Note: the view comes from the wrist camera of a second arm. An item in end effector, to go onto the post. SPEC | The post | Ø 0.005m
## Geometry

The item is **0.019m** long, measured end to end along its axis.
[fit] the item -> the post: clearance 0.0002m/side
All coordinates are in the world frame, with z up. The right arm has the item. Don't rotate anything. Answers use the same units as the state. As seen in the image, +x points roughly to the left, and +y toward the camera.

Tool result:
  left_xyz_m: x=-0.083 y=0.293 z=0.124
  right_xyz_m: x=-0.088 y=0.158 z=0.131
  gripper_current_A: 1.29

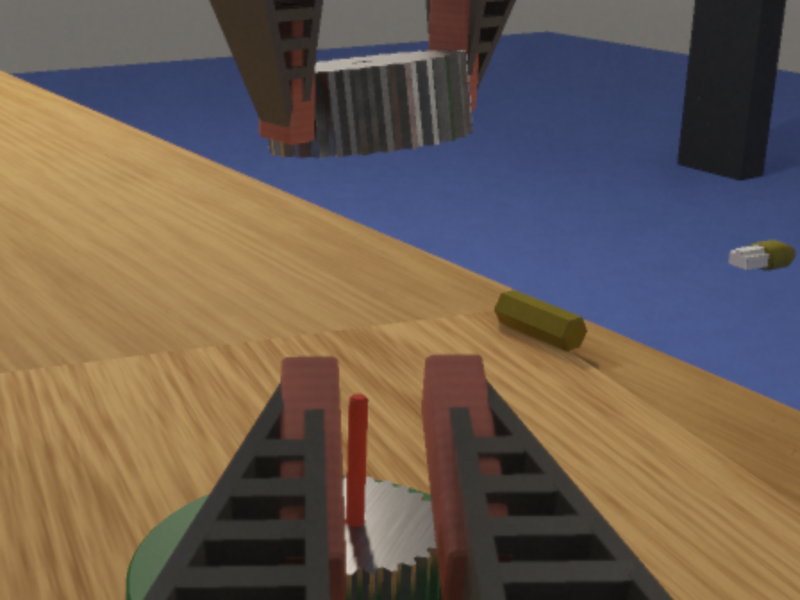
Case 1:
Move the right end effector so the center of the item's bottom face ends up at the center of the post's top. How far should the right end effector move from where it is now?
x=0.001 y=0.001 z=-0.067
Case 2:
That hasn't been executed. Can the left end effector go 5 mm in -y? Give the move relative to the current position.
x=0.000 y=-0.005 z=0.000
